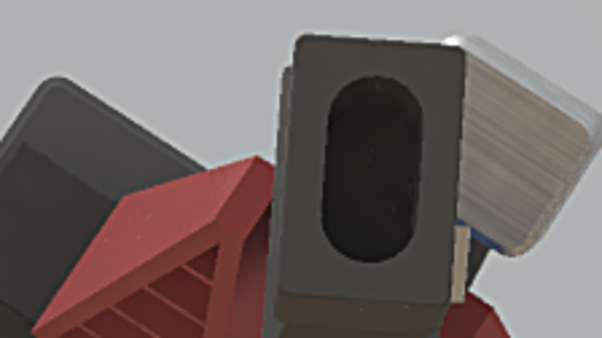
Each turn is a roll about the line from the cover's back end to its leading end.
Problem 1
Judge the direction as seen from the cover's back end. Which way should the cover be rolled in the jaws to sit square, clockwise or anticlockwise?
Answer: anticlockwise
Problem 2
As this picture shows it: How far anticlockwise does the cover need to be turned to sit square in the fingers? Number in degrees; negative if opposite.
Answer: -29.2
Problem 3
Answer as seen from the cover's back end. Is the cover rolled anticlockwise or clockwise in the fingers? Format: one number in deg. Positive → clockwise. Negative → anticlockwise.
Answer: 29.2
